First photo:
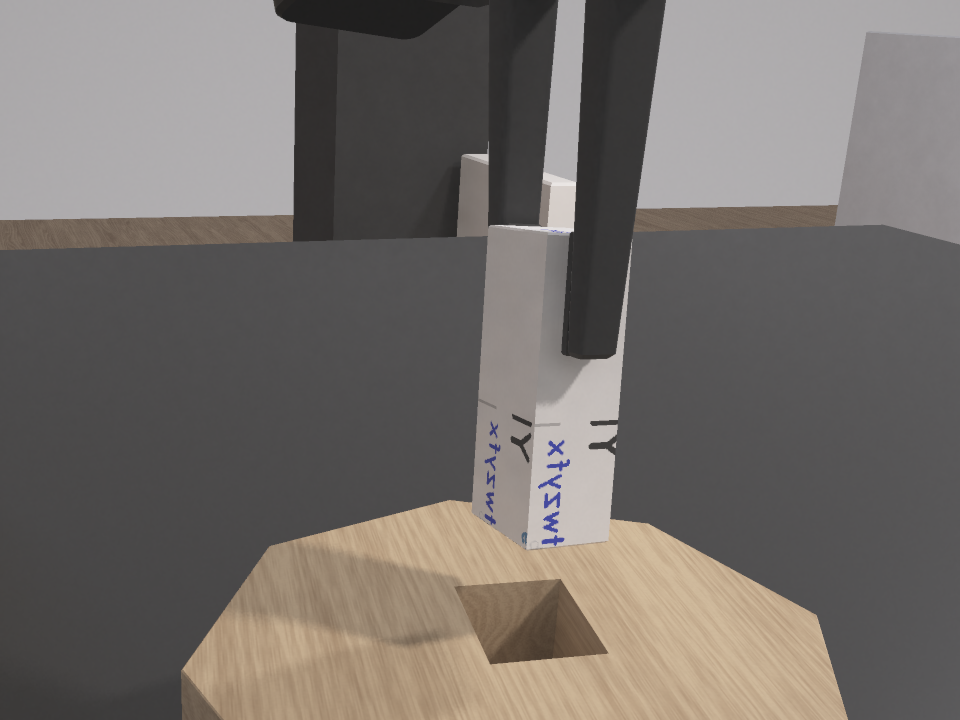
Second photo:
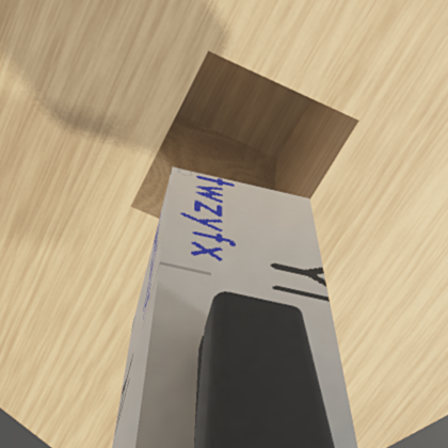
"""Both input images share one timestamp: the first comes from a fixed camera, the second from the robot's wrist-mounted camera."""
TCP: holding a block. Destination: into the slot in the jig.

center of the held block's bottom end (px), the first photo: [537, 528]
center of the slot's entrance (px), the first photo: [527, 618]
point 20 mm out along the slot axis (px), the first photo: [534, 544]
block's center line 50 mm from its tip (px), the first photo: [552, 316]
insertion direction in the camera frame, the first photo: [-0.06, 0.95, 0.30]
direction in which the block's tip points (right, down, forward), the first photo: [-0.06, 0.99, 0.16]
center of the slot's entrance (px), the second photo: [240, 165]
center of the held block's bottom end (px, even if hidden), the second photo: [218, 260]
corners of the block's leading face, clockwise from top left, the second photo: [175, 169], [305, 199], [259, 344], [136, 318]
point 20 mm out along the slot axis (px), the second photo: [231, 229]
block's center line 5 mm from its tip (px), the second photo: [218, 277]
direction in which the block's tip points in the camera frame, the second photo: [0.00, -0.37, 0.93]
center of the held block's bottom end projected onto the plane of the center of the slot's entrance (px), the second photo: [232, 174]
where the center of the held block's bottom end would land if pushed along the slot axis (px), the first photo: [529, 624]

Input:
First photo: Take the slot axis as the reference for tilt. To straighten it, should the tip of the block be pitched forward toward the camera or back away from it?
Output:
The tip should be pitched back away from the camera.

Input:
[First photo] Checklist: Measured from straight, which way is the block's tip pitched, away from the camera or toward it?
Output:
The tip is pitched 8° toward the camera.

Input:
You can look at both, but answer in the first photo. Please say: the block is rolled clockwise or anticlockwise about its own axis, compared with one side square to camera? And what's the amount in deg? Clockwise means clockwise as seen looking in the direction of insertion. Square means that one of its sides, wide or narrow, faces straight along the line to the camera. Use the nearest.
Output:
anticlockwise, 30°

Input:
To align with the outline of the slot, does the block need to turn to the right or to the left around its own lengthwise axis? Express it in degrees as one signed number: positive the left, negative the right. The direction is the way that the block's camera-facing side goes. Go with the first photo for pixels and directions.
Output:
11

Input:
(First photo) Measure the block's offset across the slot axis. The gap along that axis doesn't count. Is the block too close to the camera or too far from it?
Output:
Too close

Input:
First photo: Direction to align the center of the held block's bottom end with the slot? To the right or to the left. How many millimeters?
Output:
0 mm

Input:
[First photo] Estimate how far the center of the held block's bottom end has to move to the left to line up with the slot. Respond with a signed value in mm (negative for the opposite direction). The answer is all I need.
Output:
0

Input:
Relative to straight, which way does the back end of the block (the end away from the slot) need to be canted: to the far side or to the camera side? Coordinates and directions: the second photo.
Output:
Far side

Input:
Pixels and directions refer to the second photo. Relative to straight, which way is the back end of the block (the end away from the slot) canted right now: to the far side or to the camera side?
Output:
Camera side
